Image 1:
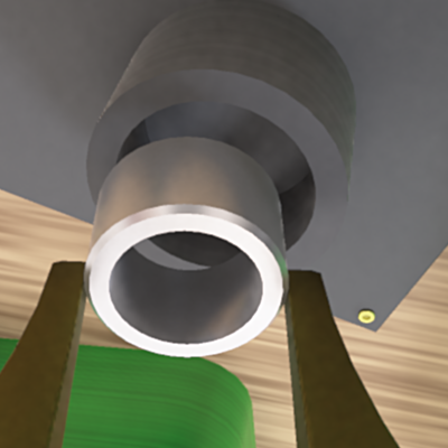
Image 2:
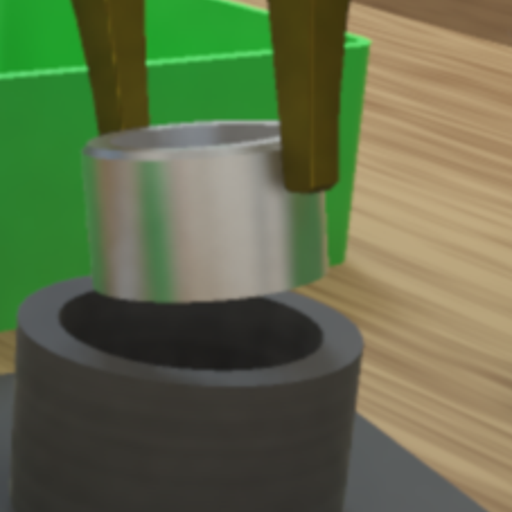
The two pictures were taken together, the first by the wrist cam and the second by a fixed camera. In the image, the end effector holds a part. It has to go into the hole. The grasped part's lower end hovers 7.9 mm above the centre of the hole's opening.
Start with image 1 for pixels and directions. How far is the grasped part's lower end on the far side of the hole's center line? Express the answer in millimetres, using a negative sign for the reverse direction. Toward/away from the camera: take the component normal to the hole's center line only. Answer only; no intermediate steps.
+1
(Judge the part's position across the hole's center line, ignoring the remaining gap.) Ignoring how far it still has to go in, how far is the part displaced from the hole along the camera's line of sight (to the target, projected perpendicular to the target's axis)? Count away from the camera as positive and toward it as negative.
+1 mm
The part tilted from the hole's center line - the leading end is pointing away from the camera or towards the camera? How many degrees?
Away, 5 deg
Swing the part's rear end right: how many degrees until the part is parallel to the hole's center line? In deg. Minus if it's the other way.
-10
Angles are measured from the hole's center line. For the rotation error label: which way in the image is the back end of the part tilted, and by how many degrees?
Right, 10°
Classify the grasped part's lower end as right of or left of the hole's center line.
Left
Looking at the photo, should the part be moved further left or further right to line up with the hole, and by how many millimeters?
Further right, 3 mm
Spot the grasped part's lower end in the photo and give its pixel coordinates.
[188, 217]
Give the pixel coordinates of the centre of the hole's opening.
[213, 193]
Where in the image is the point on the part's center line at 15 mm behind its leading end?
[186, 273]
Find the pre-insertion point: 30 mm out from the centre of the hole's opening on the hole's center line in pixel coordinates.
[177, 308]
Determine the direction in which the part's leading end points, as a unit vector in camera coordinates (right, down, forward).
[0.03, -0.71, 0.71]
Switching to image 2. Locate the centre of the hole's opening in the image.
[191, 324]
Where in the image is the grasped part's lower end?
[210, 276]
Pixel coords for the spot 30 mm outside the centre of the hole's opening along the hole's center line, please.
[209, 112]
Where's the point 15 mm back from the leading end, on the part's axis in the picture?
[202, 167]
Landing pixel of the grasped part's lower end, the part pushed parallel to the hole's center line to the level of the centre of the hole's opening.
[206, 330]
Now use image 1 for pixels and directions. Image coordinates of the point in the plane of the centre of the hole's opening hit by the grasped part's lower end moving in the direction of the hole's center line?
[197, 191]
